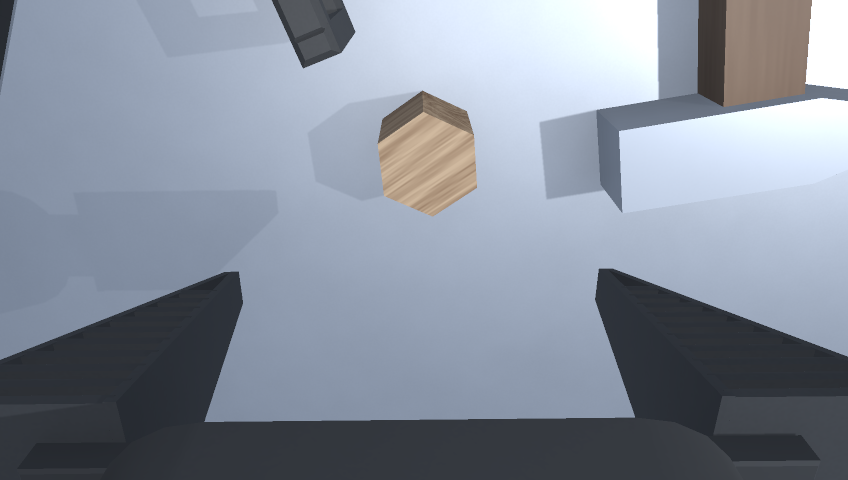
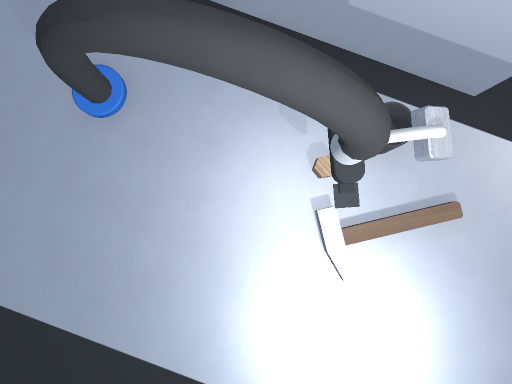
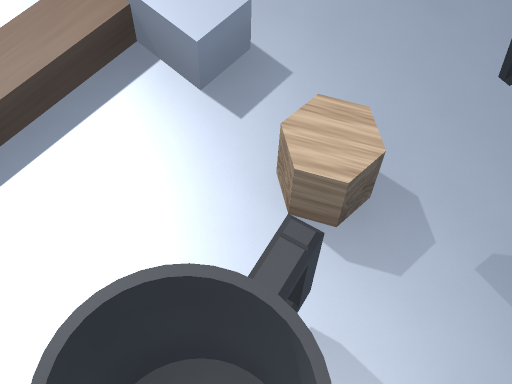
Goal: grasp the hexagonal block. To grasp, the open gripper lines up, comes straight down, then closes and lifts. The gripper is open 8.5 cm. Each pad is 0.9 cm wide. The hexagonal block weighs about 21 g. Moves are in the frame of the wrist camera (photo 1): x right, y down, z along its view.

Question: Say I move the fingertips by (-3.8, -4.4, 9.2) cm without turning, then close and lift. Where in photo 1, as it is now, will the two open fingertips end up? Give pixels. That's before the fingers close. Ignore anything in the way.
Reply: (208, 154) and (432, 153)

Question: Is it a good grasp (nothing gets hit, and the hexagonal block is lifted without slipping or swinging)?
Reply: No

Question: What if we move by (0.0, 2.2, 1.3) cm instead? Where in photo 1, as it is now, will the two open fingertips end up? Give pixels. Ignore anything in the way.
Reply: (255, 367) and (583, 363)

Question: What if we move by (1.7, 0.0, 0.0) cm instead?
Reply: (313, 287) and (669, 284)
